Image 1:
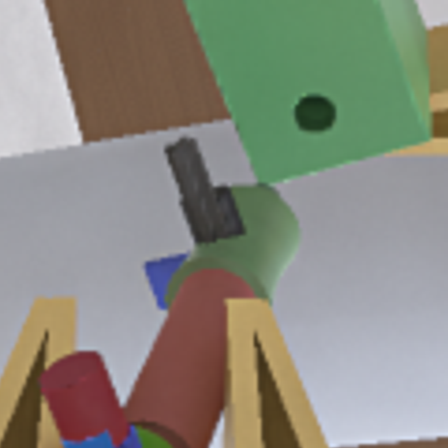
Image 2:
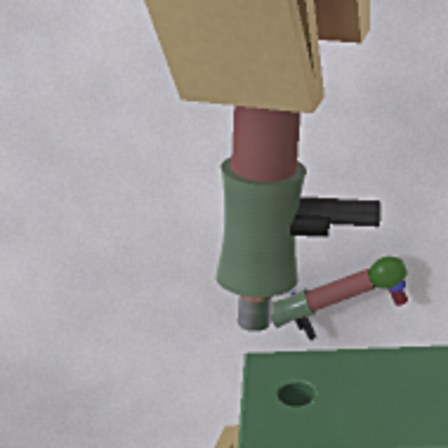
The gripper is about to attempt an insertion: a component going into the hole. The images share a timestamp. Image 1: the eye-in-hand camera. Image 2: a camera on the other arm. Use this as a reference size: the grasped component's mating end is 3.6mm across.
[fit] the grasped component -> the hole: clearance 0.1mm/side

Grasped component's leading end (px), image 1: [263, 200]
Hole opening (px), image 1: [314, 114]
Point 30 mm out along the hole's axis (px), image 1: [298, 313]
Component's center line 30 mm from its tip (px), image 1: [180, 395]
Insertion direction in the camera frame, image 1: [0.13, -0.30, 0.94]
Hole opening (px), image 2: [296, 393]
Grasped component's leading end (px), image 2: [254, 323]
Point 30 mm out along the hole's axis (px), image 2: [286, 132]
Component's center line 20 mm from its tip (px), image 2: [265, 147]
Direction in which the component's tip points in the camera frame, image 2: [-0.09, 0.94, 0.33]
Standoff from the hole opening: 0.004 m
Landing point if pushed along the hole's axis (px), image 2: [256, 357]
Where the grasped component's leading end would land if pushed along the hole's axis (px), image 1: [266, 174]
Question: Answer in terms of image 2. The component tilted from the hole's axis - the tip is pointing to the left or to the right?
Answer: Left
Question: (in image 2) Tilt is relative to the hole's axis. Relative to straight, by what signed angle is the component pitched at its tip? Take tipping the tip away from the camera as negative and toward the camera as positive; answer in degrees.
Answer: +5.9°
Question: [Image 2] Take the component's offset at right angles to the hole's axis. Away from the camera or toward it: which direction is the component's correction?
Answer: Toward the camera.
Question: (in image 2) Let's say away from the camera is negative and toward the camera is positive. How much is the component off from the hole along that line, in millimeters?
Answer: -6 mm
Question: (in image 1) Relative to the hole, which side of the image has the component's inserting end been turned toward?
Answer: Right
